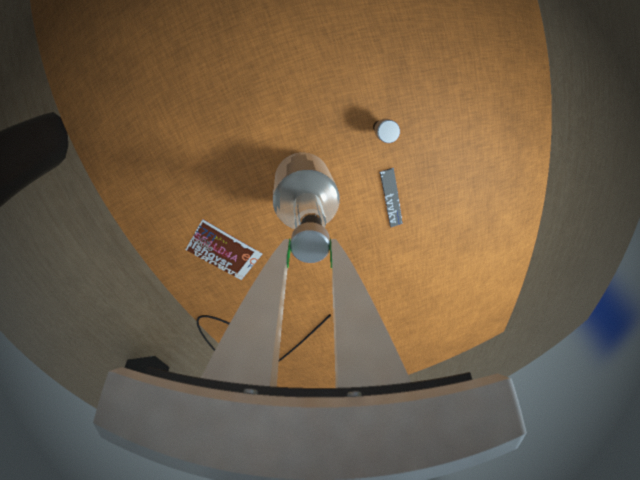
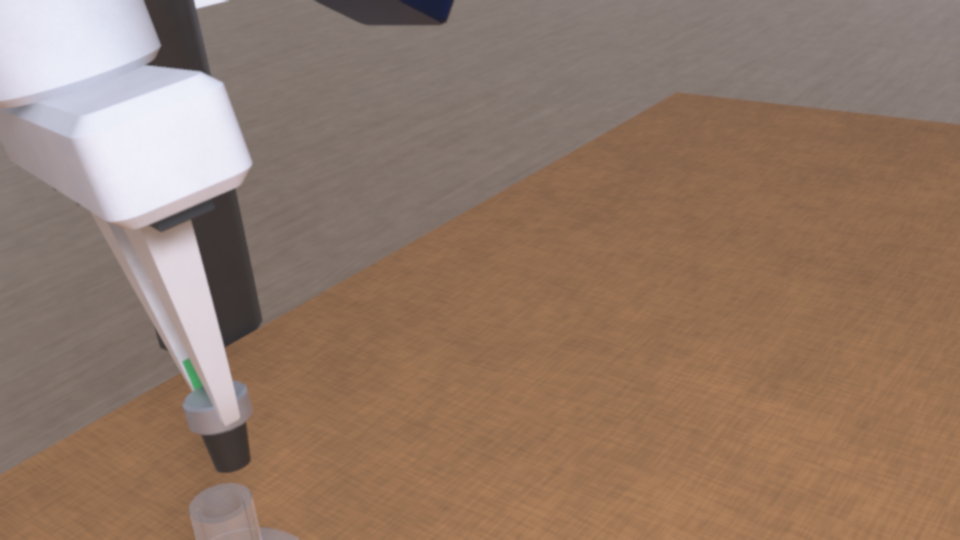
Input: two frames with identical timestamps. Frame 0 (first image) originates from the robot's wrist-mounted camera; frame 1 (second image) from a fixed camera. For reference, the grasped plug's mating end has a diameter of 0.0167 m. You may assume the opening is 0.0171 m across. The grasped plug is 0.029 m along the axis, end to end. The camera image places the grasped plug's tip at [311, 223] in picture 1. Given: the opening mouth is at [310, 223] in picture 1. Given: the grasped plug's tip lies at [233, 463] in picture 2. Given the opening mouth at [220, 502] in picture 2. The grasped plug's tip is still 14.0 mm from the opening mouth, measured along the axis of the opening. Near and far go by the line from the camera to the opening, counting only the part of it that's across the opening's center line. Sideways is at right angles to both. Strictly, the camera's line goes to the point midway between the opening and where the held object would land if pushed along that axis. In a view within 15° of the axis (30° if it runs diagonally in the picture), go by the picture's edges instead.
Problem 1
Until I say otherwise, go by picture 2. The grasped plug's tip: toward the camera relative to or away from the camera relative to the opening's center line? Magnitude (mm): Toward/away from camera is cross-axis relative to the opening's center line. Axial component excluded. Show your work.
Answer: Picture 2: leading end at [233, 463], opening at [220, 502]
Picture 1: leading end at [311, 223], opening at [310, 223]
Let g be the gap along the axis, d the offset away from picture 2's camera, and s the offset to the right in picture 2
s ≈ 7.6 mm
In picture 2 it looks 12.8 mm out along the axis: 0.81 g + 0.59 d - 0.01 s = 12.8
In picture 1 it looks 0.5 mm across the axis (right is positive): -0.92 d + 0.38 s = 0.5
Solving: g = 14.0 mm, d = 2.6 mm
=> Away, 2.6 mm

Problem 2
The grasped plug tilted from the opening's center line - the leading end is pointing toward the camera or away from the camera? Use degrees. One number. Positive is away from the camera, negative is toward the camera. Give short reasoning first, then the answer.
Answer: If it were straight, the grasped plug would be seen about 56° from end-on
It's seen about 63° from end-on
Its rear end leans 63 - 56 = 7° away from the camera, so its leading end points toward the camera
=> -7

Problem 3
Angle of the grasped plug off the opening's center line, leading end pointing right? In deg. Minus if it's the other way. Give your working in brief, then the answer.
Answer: Leading end at [233, 463]
10 mm back along its center line: [226, 440]
If it were straight, that would be at [228, 441]
The difference has a component of 0.8 px left
At about 2.8 px/mm, that's 0.8 / 2.8 = 0.3 mm
Its rear end leans asin(0.3 / 10) = 2° that way, so its leading end points right
=> 2

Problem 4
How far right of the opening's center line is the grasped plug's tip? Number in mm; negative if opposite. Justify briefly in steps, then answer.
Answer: Leading end at [233, 463], opening at [220, 502]
Gap along the axis ≈ 14.0 mm
Pushed straight in, it lands at [239, 493]
Its miss has a component of 21.1 px right
Scale that way ≈ 2.76 px/mm
Offset = 21.1 / 2.76 = 7.6 mm
=> 7.6
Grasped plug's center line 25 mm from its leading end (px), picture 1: [310, 244]
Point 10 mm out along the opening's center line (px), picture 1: [311, 230]
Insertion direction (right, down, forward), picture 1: [-0.12, -0.55, 0.82]
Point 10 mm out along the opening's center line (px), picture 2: [215, 481]
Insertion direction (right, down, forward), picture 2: [0.08, 0.90, 0.43]
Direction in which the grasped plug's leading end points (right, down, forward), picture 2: [0.15, 0.93, 0.34]
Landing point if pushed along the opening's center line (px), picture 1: [309, 213]

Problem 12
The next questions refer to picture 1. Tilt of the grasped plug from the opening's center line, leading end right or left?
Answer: Right

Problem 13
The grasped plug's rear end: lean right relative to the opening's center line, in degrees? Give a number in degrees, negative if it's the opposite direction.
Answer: -7
